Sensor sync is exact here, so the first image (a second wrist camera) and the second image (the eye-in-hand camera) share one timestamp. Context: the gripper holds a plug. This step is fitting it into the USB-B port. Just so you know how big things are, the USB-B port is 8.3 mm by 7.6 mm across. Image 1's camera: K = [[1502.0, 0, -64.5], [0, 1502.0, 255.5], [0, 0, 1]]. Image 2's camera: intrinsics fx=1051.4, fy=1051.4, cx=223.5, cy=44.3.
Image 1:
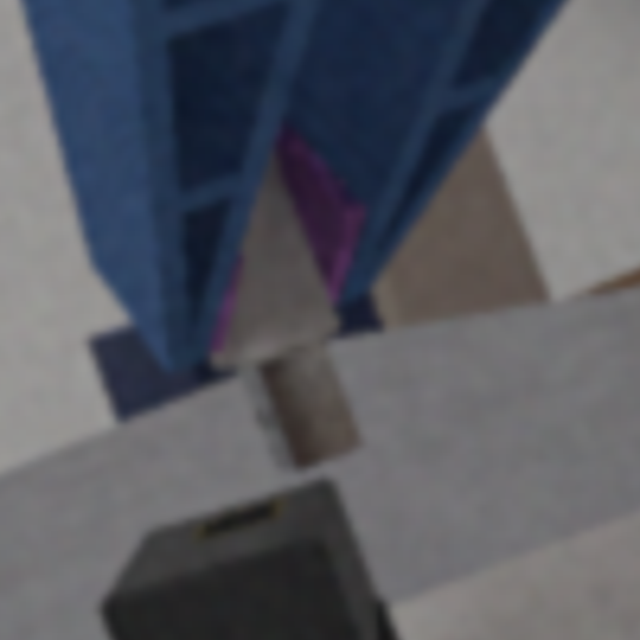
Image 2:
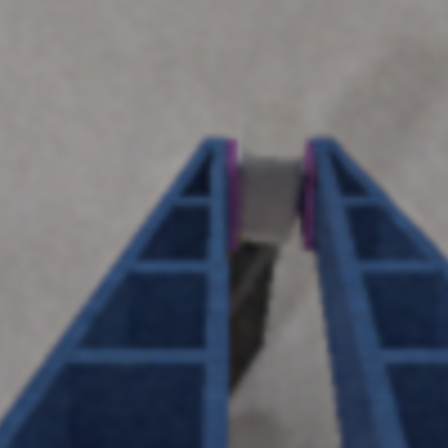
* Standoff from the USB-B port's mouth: 3 mm
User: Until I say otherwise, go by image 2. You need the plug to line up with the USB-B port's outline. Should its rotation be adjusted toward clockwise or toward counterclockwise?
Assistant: It should be adjusted toward clockwise.
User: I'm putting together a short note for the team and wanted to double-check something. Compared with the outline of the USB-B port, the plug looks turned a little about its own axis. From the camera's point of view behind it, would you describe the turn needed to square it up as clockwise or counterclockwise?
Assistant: Clockwise
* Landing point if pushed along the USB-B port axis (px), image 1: (327, 484)
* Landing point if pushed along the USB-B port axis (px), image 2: (262, 247)
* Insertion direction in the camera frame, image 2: [-0.02, 0.58, 0.82]
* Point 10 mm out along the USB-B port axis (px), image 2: (215, 221)
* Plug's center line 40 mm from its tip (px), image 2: (273, 147)
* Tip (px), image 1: (317, 459)
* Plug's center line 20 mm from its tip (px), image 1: (250, 279)
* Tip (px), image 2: (263, 241)
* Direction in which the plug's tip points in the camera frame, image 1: [0.34, 0.94, -0.04]
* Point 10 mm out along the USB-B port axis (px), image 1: (205, 428)
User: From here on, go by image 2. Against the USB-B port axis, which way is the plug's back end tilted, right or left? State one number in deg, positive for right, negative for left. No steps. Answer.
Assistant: -0.1
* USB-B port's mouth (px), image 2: (214, 242)
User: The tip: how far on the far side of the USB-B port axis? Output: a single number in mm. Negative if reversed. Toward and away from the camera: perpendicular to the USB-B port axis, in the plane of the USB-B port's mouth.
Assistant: 0
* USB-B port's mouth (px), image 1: (238, 520)
